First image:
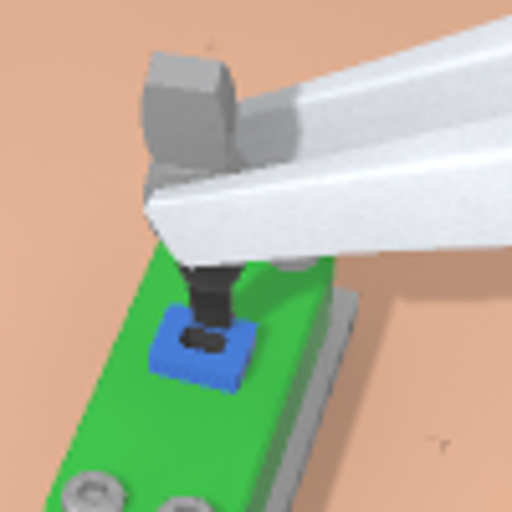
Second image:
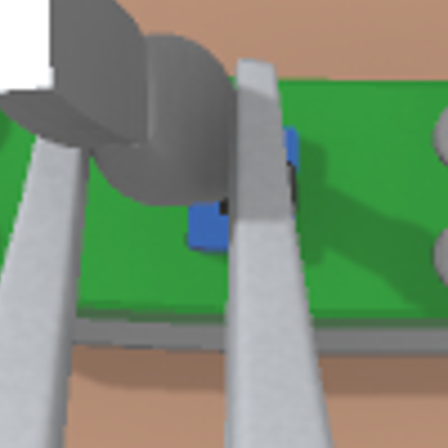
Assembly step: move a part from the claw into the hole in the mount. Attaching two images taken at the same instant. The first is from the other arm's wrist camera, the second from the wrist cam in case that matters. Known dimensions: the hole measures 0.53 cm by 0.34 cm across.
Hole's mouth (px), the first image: [203, 339]
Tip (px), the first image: [213, 317]
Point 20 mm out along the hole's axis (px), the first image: [209, 216]
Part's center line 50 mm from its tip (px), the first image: [188, 104]
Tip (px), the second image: [281, 190]
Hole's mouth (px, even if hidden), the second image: [243, 187]
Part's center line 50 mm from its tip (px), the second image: [61, 57]
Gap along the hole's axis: 0.6 mm
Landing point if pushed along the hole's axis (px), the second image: [281, 191]
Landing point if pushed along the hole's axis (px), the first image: [213, 321]
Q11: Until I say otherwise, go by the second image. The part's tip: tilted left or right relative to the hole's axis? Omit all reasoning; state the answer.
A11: Right
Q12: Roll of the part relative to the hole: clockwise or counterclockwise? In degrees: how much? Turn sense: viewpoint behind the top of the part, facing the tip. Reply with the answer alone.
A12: Counterclockwise, 4.7°
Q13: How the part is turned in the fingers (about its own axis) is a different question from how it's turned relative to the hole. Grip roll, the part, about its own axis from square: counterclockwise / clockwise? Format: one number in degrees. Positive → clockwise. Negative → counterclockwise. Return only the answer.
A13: -4.8
